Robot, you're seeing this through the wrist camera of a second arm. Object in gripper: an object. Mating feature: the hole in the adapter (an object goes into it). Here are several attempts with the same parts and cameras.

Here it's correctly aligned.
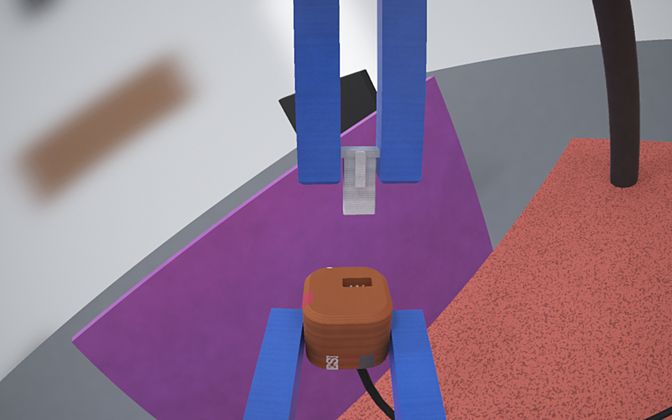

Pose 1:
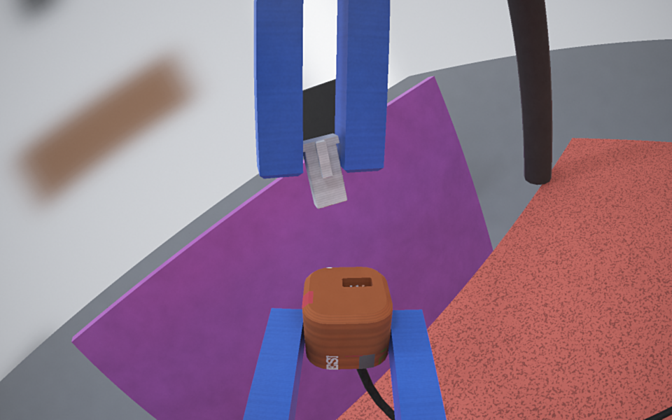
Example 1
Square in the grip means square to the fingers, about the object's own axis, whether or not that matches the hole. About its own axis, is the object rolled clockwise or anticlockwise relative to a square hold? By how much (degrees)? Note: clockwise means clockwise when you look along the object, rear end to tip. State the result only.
0°
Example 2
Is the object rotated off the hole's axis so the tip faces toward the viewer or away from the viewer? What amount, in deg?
Away, 1°
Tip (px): [330, 202]
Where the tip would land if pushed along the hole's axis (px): [332, 282]

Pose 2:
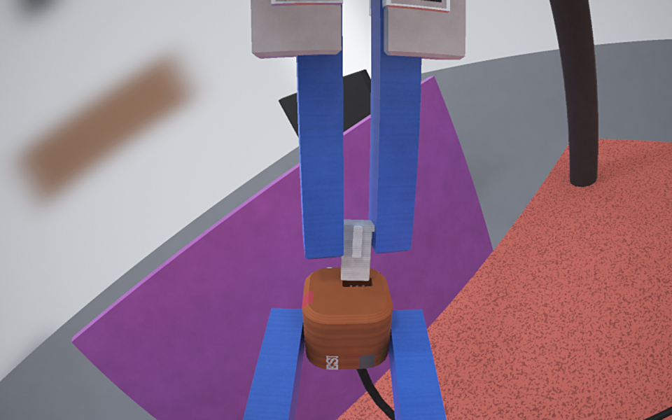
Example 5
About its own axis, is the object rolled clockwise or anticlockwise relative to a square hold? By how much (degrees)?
Clockwise, 8°
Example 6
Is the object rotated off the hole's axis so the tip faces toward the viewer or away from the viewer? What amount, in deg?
Toward, 6°
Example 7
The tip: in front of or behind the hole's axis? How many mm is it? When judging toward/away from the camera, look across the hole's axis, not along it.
Behind, 1.1 mm
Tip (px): [354, 277]
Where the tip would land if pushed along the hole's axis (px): [354, 280]

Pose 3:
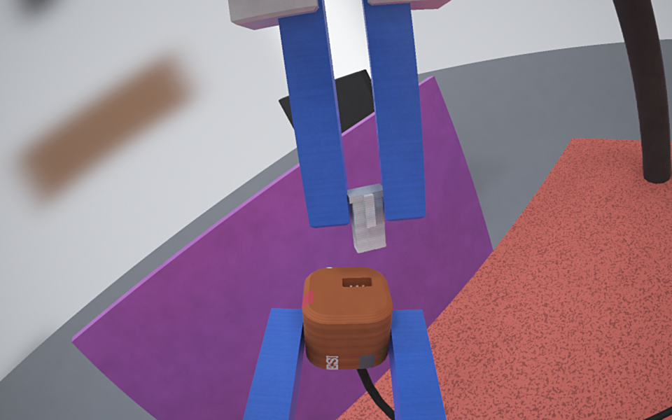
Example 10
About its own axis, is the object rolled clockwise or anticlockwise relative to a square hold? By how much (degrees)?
Anticlockwise, 16°
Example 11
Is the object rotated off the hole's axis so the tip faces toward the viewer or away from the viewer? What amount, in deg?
Away, 4°
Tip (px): [370, 246]
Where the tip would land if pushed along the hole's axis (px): [368, 282]

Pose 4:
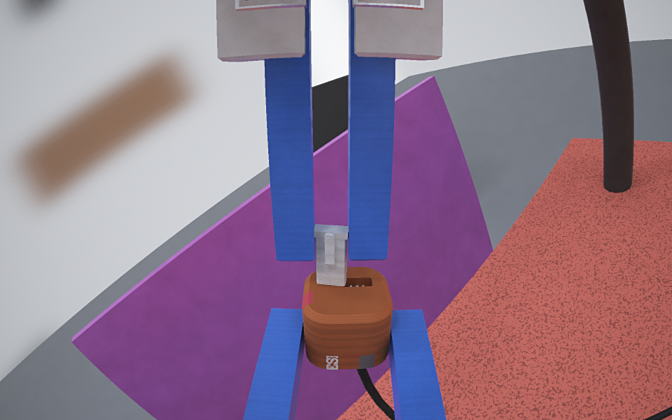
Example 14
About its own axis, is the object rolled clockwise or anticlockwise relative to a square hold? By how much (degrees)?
Clockwise, 10°
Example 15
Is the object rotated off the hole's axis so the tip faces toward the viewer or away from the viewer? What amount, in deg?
0°
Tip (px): [331, 281]
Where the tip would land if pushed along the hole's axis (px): [331, 282]

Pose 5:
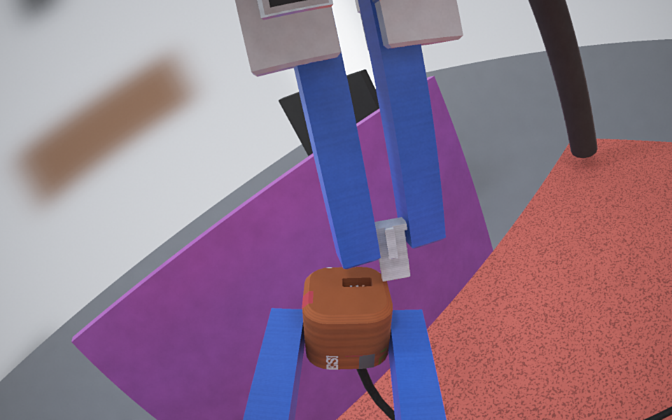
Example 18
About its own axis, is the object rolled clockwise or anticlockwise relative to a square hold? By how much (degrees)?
Clockwise, 13°
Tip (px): [395, 275]
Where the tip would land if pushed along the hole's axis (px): [395, 281]
